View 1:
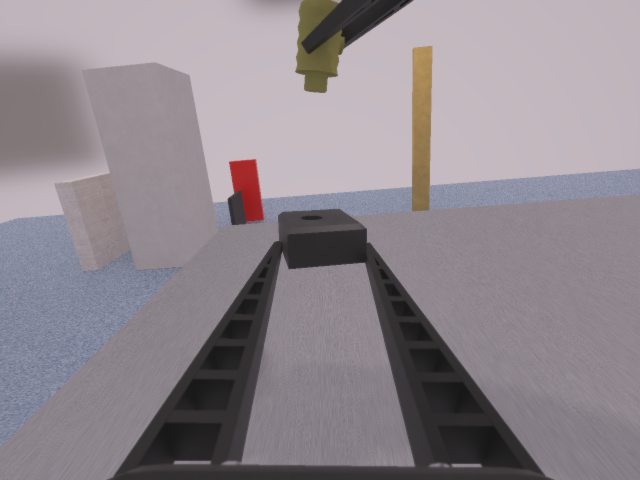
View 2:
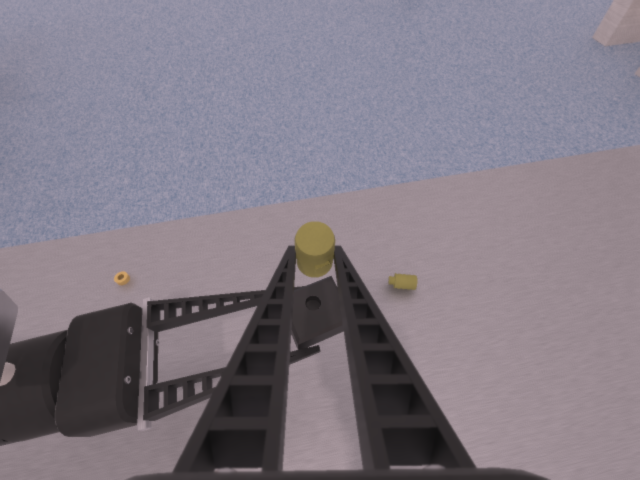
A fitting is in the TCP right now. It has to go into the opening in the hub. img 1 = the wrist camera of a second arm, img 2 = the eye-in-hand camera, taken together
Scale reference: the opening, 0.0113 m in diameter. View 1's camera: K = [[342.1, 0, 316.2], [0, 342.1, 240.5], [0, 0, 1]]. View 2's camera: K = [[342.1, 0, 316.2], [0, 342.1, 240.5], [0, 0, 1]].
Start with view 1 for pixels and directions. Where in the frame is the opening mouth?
(311, 217)

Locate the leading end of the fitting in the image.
(315, 91)

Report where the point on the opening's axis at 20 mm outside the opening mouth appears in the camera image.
(311, 179)

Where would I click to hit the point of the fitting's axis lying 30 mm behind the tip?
(320, 18)

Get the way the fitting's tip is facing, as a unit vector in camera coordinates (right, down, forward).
[-0.08, 0.95, 0.31]

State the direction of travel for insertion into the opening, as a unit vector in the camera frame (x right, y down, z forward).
[0.01, 0.96, 0.28]

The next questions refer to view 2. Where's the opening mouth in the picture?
(313, 302)

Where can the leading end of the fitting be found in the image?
(314, 265)

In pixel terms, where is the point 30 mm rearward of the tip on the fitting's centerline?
(314, 242)

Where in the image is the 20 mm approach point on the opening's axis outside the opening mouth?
(313, 291)

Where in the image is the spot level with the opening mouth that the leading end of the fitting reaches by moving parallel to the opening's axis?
(312, 306)

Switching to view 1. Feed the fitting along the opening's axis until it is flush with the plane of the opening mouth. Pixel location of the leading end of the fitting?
(317, 217)

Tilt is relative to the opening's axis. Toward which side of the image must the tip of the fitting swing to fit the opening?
Right

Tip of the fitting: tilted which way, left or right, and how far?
6° to the left

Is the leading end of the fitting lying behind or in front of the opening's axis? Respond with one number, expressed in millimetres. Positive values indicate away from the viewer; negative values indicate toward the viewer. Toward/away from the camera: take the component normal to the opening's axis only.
-0.7

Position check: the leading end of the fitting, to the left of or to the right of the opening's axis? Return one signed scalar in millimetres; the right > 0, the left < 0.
+2.8

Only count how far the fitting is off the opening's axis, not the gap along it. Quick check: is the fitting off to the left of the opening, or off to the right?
It's off to the right.

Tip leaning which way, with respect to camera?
Away from the camera.

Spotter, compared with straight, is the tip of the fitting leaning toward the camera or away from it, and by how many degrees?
Away from the camera, 2°

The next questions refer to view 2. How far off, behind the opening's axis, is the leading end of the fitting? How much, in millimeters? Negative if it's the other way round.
-2.8

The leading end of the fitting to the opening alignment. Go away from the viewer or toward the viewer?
Away
